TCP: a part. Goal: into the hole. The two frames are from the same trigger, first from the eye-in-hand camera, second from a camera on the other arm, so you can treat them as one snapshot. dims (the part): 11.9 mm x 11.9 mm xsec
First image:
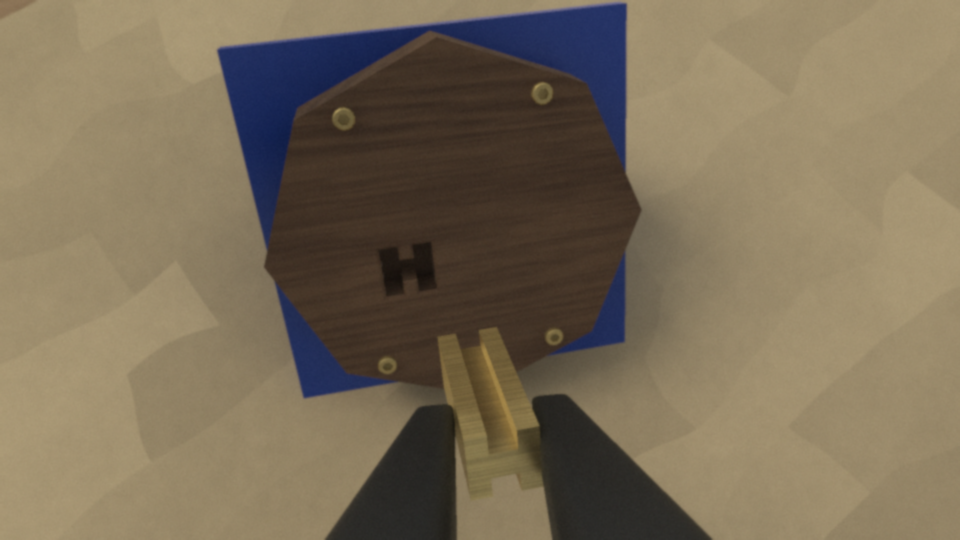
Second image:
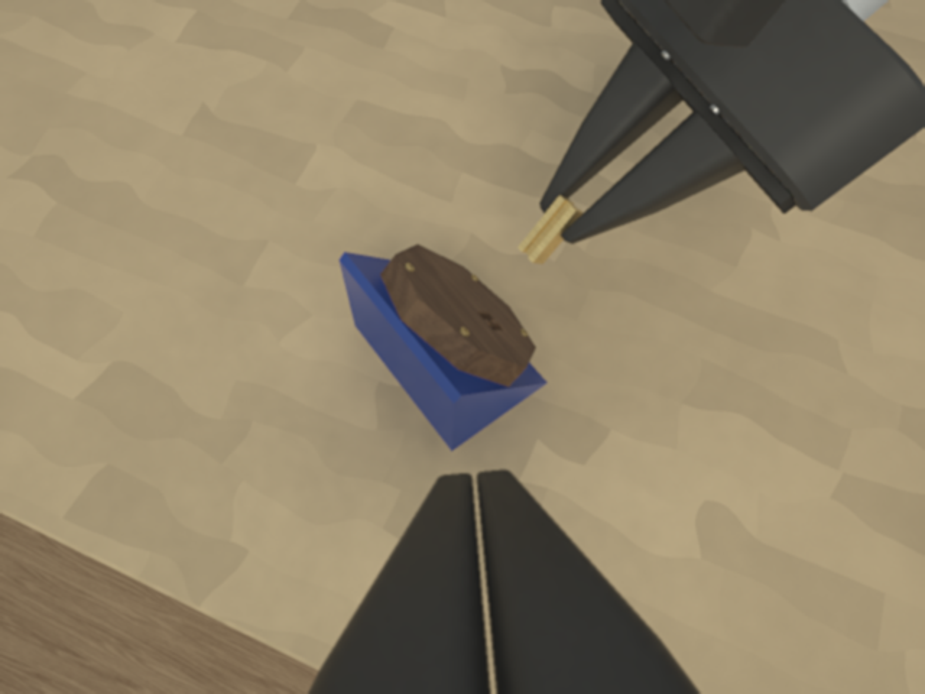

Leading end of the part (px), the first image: (470, 357)
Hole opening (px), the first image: (408, 270)
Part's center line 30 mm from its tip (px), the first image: (500, 449)
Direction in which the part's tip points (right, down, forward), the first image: [-0.17, -0.38, 0.91]
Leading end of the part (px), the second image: (530, 256)
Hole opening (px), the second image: (491, 321)
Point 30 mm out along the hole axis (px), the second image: (527, 279)
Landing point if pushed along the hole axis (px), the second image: (483, 309)
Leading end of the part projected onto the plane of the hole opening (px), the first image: (445, 276)

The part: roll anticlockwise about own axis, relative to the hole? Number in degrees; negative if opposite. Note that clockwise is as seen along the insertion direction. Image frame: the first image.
0

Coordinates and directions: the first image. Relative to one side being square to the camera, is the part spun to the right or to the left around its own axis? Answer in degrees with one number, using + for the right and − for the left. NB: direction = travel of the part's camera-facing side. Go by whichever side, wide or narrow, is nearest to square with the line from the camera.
10

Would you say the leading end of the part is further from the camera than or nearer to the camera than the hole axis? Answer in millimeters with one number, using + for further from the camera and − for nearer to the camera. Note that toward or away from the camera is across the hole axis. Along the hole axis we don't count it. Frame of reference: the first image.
4.0

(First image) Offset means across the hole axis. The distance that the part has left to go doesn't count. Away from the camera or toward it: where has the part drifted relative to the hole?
Away from it

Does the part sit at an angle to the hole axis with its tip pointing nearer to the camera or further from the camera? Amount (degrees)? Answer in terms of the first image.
Further, 2°

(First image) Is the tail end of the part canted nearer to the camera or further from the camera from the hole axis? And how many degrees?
Nearer, 2°
